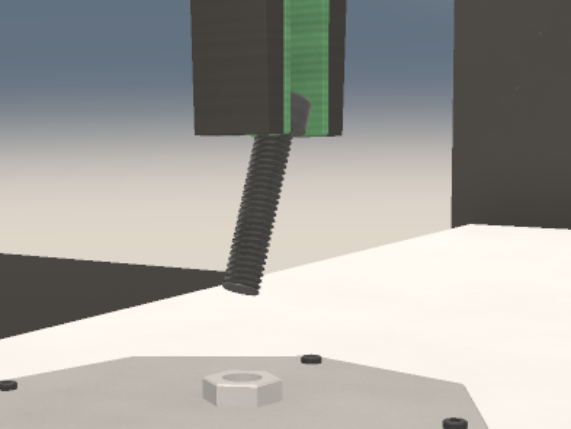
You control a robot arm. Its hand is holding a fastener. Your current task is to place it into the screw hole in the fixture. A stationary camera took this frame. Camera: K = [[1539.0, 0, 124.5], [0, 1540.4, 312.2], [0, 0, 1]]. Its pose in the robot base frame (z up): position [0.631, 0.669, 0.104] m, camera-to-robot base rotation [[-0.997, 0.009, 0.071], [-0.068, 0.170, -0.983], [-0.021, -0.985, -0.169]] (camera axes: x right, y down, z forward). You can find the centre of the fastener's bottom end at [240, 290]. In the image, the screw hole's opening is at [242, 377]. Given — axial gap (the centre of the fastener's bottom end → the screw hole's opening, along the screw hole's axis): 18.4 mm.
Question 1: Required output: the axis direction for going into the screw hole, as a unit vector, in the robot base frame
[0.00, 0.00, -1.00]

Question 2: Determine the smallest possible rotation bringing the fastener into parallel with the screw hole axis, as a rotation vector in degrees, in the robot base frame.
[-19, 13, 0]

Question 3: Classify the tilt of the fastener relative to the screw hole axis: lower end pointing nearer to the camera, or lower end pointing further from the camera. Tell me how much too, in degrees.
19° nearer

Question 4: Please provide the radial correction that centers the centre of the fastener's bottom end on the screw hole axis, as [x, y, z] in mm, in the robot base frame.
[-0.2, -2.4, 0.0]

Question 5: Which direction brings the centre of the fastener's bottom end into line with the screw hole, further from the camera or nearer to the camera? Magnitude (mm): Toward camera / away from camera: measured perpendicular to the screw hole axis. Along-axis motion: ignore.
2.4 mm further

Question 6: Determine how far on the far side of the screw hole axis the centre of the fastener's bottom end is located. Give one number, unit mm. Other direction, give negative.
-2.4

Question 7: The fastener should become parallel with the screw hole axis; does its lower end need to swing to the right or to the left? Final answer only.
right

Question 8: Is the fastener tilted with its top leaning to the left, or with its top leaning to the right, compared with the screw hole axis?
right
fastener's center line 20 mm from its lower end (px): [261, 196]
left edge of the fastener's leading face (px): [222, 286]
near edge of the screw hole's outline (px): [242, 381]
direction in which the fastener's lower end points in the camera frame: [-0.22, 0.96, -0.15]
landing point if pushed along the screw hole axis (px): [241, 379]
